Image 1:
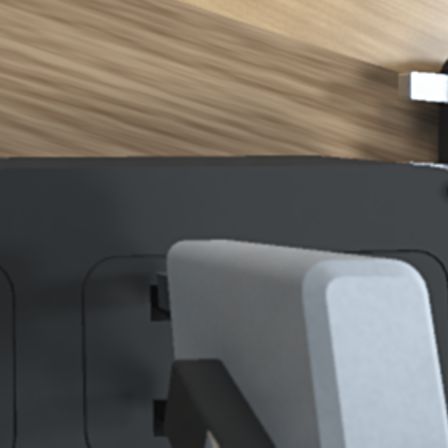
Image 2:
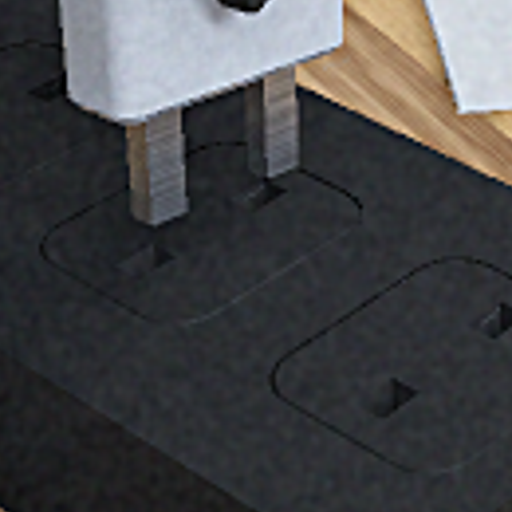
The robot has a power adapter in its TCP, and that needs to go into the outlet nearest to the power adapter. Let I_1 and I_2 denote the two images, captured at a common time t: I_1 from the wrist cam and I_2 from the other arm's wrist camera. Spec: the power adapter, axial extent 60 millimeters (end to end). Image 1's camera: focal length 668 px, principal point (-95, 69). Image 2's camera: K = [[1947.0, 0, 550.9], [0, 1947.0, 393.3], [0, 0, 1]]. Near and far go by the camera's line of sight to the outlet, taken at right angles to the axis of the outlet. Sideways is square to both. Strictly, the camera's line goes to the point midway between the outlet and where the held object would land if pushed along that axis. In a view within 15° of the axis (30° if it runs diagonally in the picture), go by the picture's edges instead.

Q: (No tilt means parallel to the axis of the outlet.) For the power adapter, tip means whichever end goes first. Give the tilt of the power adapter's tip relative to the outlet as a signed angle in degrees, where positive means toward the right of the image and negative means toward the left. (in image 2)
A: -2.1°
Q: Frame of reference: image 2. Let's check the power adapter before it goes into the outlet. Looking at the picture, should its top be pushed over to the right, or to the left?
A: Left
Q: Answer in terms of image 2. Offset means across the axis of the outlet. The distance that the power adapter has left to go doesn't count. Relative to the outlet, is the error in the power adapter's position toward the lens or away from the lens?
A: Away from the lens
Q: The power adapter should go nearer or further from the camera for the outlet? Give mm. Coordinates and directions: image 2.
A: Nearer, 2 mm.
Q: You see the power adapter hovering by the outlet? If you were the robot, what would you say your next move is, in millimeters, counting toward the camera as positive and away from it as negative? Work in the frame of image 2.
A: +2 mm
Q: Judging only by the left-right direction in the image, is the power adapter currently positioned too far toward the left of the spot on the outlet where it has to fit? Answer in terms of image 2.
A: No
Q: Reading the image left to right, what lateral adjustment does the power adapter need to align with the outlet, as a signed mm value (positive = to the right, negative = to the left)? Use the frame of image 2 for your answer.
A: -3 mm
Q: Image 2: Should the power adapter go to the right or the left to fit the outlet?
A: It should go to the left.
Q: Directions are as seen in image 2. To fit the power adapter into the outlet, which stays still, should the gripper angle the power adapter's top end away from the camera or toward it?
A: Angle the top end 9.1 degrees toward the camera.
